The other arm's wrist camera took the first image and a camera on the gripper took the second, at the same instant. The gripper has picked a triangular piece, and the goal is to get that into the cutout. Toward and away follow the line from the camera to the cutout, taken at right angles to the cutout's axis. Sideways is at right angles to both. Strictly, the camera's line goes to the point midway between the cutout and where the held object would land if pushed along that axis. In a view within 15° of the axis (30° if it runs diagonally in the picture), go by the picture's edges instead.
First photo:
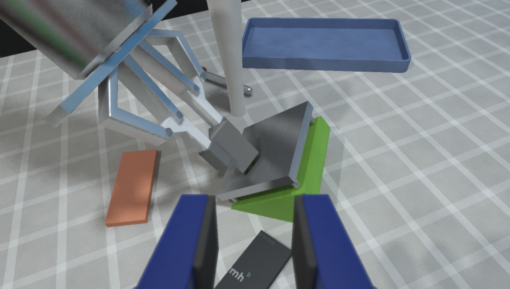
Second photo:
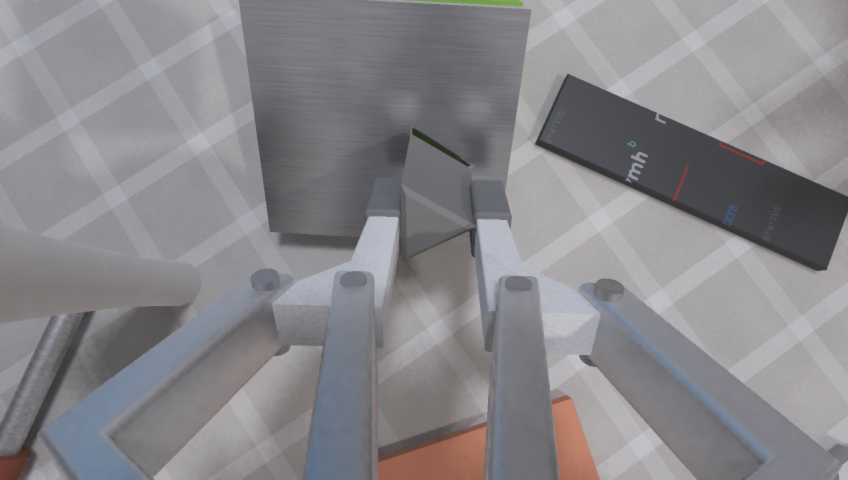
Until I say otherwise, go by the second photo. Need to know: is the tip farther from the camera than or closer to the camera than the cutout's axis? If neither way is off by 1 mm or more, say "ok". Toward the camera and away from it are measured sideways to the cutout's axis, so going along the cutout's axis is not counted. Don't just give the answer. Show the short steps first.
The second photo: tip at (430, 166), cutout at (431, 163)
The first photo: tip at (248, 162), cutout at (249, 163)
Let g be the gap along the axis, d the offset away from the second photo's camera, and s the offset to the right in the second photo
s ≈ 0.0 mm
In the second photo it looks 0.7 mm out along the axis: 0.36 g + 0.93 d = 0.7
In the first photo it looks 1.5 mm out along the axis: 0.88 g + 0.36 d - 0.32 s = 1.5
Solving: g = 1.7 mm, d = 0.1 mm
=> ok
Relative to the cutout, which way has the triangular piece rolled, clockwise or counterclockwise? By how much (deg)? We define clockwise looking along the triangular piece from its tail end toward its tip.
2° counterclockwise
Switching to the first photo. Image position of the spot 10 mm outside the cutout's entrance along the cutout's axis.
(241, 155)
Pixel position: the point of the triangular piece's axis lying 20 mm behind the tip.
(230, 145)
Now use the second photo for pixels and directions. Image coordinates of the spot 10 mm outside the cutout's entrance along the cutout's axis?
(430, 176)
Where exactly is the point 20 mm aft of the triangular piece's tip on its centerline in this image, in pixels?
(428, 194)
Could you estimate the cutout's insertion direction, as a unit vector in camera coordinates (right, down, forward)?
[0.03, -0.50, 0.87]
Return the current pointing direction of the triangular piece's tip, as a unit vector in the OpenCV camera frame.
[0.03, -0.50, 0.87]
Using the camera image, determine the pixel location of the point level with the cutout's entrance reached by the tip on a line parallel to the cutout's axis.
(431, 163)
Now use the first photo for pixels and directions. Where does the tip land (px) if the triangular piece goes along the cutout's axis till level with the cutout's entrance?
(249, 164)
